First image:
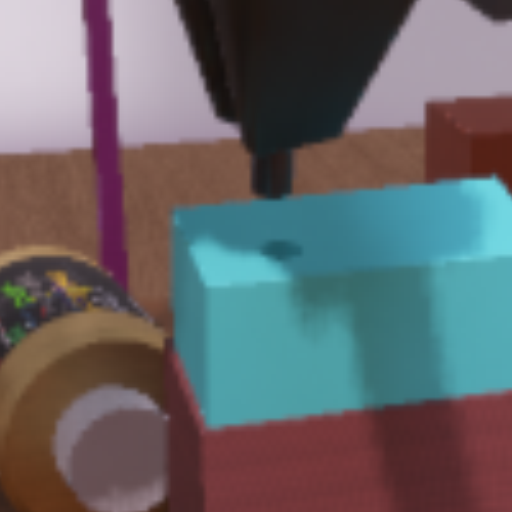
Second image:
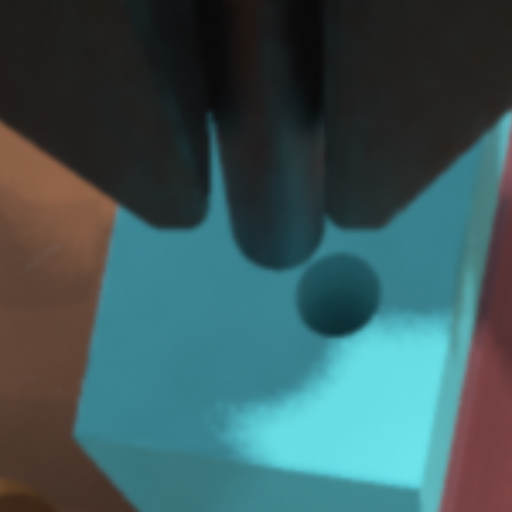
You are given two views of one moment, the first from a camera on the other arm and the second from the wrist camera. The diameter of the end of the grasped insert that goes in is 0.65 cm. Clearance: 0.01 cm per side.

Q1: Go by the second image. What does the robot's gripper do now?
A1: Swing the grasped insert's back end 5.9° left and 3.1° away from the camera, pivoting on its leading end. Move the grasped insert 3.1 mm right. Then push it straight in.
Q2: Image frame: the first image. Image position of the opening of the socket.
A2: (280,250)
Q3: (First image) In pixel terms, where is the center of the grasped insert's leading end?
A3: (271,188)
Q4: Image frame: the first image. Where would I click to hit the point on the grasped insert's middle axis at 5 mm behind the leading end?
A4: (272,160)
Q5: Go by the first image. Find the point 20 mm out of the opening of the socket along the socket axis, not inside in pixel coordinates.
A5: (283,131)
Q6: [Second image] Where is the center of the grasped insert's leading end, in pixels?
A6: (278,223)
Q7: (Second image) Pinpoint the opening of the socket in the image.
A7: (338,295)
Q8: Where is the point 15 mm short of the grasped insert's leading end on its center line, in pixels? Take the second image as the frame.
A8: (262,49)
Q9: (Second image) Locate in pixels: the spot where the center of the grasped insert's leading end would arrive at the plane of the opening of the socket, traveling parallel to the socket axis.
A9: (298,300)
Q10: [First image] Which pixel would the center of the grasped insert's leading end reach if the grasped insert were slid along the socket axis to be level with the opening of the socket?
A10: (270,242)
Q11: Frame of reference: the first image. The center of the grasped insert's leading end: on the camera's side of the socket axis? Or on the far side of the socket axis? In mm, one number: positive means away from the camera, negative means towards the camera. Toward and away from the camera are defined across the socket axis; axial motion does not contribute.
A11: +2.7
